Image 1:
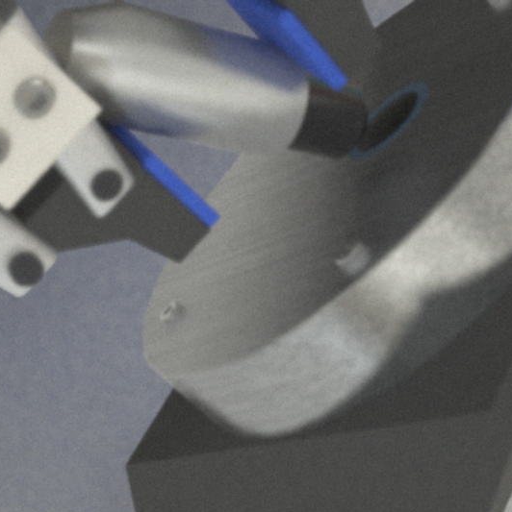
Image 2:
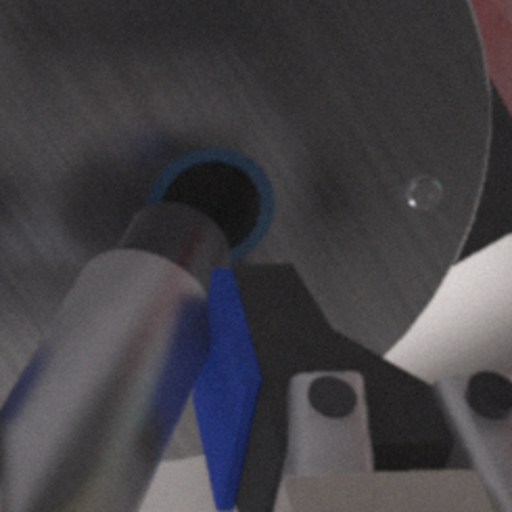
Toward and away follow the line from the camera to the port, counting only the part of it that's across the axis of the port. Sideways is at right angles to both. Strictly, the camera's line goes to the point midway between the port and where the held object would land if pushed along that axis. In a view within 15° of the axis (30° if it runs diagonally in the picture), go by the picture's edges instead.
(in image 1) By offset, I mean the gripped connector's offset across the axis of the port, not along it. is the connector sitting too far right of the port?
no
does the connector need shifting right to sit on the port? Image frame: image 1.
yes
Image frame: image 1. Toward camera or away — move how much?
2.1 mm away from the camera.
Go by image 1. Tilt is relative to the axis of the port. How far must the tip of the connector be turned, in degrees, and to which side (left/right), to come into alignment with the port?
25 degrees, left
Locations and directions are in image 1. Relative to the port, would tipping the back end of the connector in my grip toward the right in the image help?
Yes
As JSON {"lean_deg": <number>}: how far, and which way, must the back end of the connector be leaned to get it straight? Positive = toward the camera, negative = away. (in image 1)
{"lean_deg": -22}
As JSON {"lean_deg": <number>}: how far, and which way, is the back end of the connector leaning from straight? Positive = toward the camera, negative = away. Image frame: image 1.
{"lean_deg": 22}
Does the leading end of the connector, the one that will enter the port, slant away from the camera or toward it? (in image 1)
away
